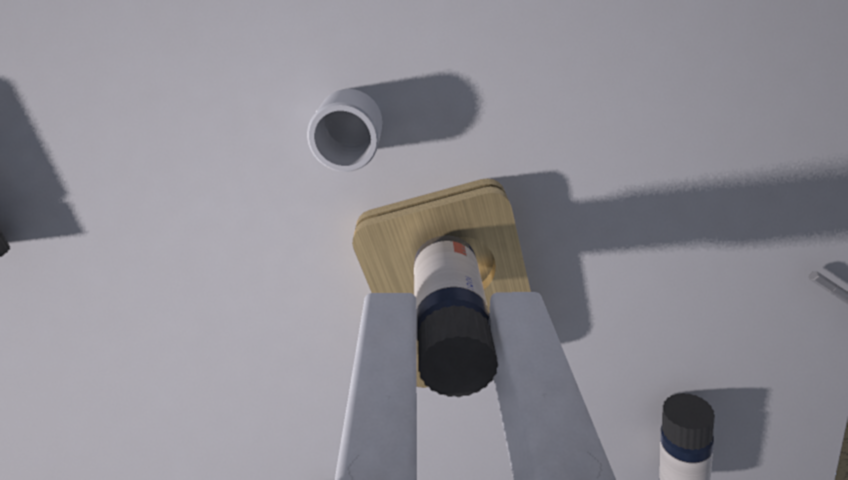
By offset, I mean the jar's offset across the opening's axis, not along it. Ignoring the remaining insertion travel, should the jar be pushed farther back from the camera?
Yes.
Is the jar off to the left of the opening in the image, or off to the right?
It's off to the left.
